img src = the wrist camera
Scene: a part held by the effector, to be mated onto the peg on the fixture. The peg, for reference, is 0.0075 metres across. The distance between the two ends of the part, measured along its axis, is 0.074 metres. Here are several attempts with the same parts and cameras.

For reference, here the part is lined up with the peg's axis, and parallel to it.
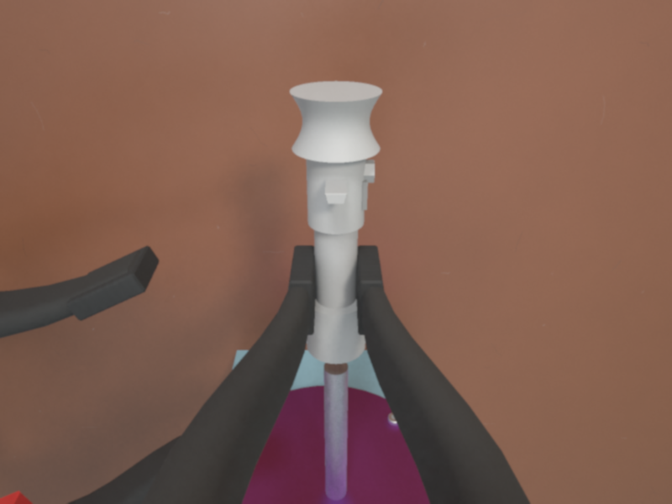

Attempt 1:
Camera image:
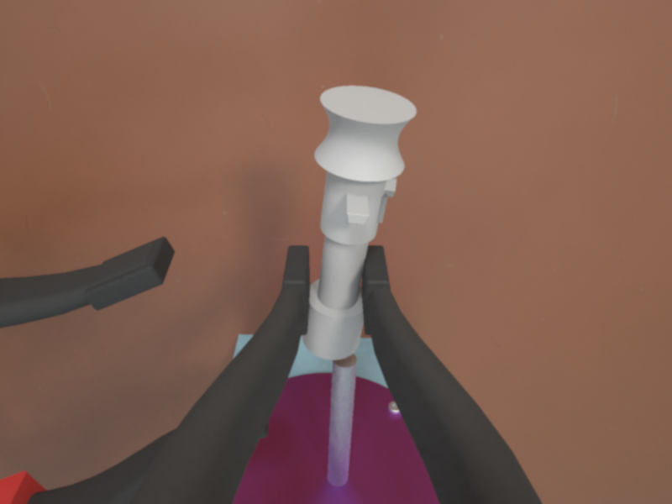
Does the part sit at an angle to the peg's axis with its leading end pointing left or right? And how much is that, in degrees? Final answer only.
5° left
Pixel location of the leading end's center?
(330,338)
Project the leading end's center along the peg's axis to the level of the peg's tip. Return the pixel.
(329,357)
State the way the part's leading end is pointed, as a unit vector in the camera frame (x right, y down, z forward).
[-0.12, 0.79, 0.60]

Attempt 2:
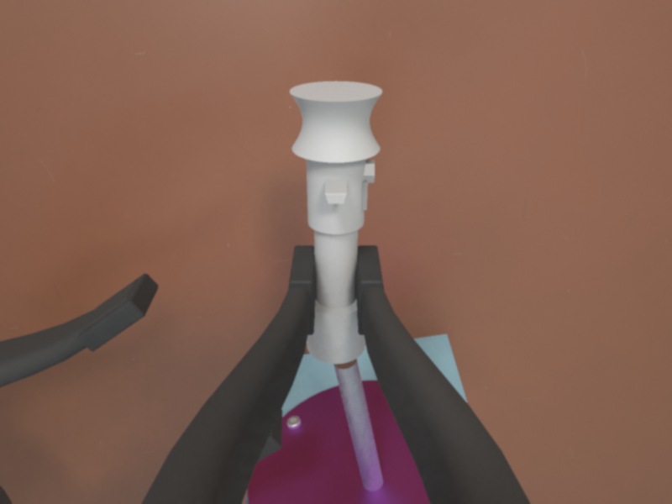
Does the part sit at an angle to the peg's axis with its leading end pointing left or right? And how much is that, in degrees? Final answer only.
10° left
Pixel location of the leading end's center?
(336,344)
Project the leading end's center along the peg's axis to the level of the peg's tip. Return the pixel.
(342,370)
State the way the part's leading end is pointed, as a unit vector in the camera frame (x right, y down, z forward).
[0.00, 0.87, 0.49]

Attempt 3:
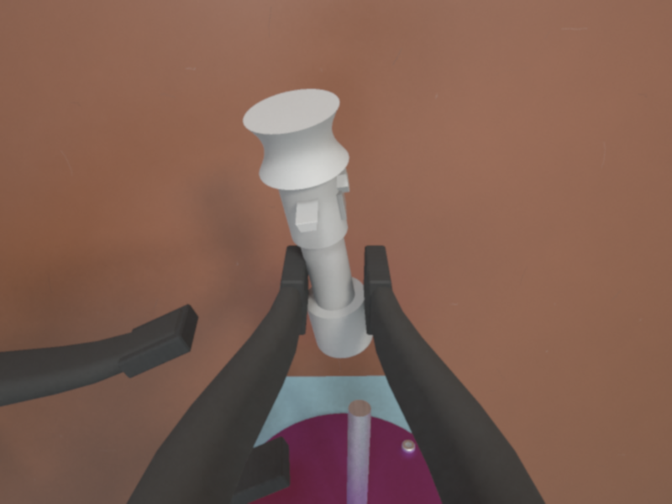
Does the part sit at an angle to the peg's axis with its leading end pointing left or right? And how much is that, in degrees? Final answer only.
9° right
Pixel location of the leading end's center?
(344,335)
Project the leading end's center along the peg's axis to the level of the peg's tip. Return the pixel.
(343,402)
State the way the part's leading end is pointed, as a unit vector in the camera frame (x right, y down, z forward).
[0.17, 0.76, 0.63]

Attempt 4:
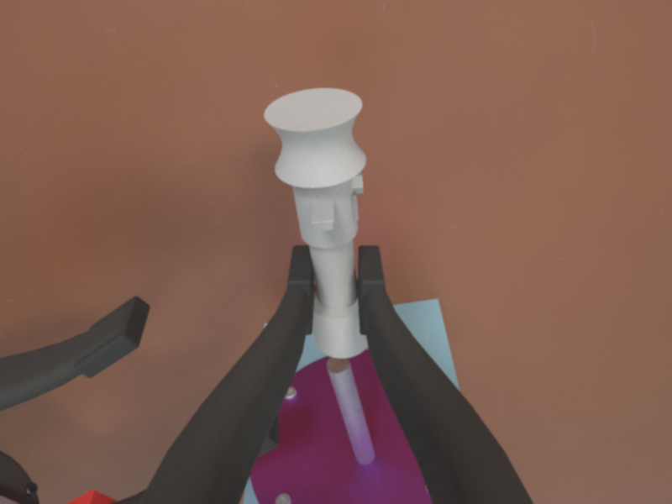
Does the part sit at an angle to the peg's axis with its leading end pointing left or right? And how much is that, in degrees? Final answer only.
5° left
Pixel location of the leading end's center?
(343,336)
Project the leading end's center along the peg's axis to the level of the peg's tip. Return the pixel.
(350,363)
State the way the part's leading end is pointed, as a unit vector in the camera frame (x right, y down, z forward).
[0.10, 0.76, 0.64]

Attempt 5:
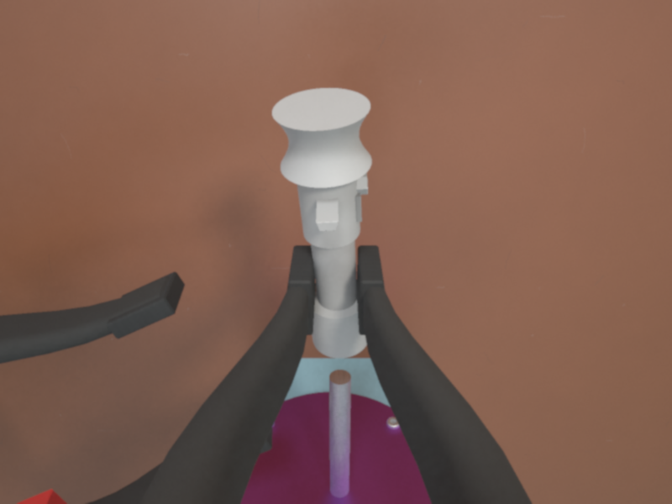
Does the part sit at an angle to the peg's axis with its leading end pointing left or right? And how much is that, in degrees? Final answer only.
4° right
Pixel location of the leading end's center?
(341,336)
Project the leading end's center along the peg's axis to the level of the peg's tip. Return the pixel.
(340,394)
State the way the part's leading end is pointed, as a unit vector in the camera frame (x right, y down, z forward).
[0.06, 0.77, 0.64]

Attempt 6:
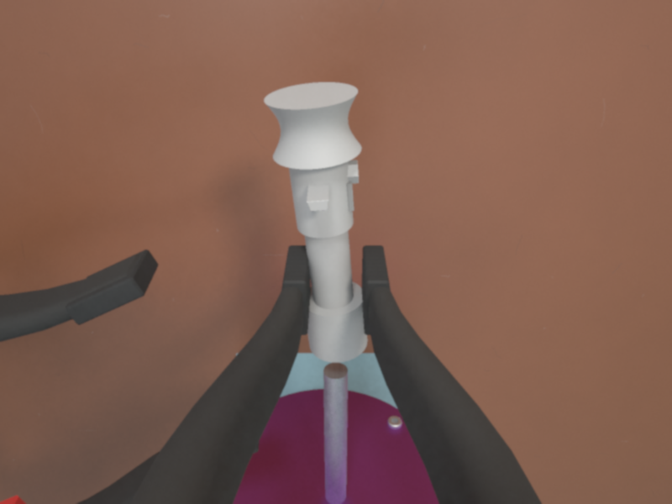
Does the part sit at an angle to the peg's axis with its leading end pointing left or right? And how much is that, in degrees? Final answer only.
5° right
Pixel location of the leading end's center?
(338,342)
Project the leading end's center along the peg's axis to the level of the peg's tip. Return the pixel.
(338,365)
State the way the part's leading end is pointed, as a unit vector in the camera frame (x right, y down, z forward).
[0.09, 0.84, 0.53]

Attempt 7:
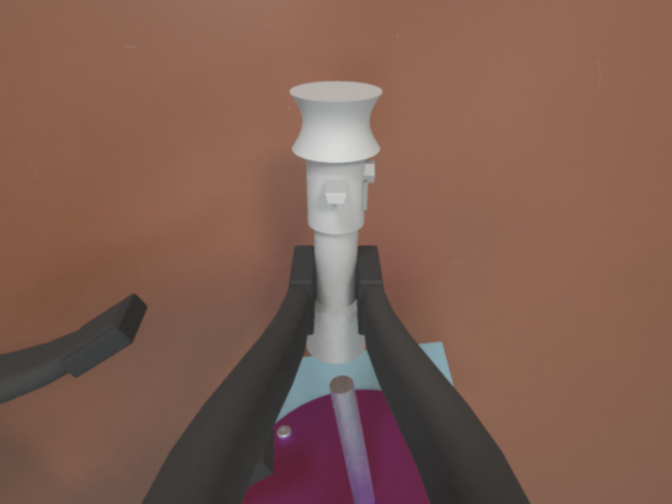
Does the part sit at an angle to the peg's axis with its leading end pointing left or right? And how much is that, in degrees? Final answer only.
9° left
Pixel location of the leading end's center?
(335,344)
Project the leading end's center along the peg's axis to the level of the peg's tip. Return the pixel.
(341,373)
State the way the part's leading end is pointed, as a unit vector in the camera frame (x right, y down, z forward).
[0.00, 0.87, 0.49]
